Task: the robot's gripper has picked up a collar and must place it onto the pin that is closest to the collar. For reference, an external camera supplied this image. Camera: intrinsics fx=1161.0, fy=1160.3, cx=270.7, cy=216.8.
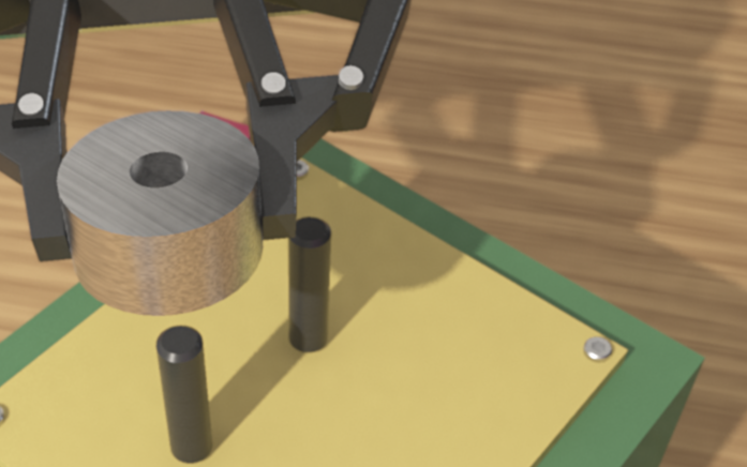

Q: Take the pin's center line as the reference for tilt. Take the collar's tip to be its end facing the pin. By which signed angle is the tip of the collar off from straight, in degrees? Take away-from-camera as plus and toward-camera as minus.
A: -6°
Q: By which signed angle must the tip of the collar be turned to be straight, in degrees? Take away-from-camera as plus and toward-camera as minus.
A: +6°
